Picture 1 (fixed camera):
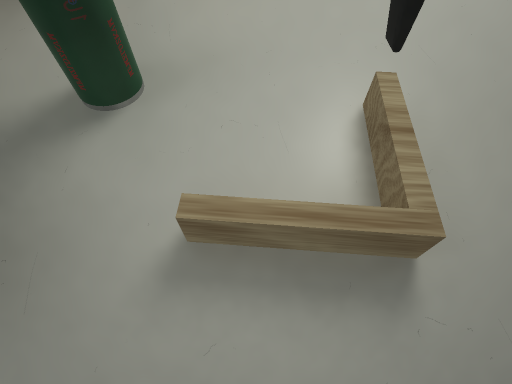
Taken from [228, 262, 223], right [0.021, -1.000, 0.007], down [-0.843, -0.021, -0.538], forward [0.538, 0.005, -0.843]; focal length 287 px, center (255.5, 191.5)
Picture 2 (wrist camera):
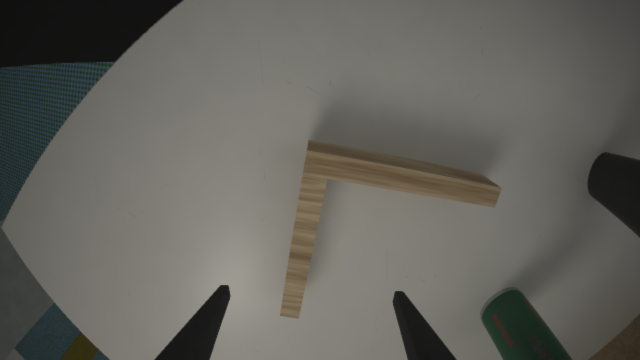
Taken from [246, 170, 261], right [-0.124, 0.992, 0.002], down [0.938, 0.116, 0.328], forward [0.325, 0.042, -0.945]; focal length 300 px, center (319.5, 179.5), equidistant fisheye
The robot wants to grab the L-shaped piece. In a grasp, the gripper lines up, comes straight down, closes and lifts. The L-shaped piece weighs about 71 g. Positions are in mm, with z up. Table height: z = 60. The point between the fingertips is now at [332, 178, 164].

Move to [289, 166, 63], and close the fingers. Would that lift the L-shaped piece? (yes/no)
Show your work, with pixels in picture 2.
Open fingertips: [253, 140] and [358, 144]
Their height above the table: 3 mm
Way in: a finger hits the L-shaped piece at [364, 160].
Answer: no

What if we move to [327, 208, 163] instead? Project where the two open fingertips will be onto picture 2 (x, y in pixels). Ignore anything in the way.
[301, 290] and [457, 287]

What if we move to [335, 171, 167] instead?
[214, 297] and [379, 305]

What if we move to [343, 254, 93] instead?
[373, 246] and [467, 245]

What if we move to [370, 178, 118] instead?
[249, 290] and [363, 295]

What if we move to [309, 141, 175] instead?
[134, 245] and [315, 261]

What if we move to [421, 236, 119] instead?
[330, 350] and [423, 346]

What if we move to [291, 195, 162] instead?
[275, 211] and [458, 215]

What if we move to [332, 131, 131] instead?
[165, 237] and [291, 247]
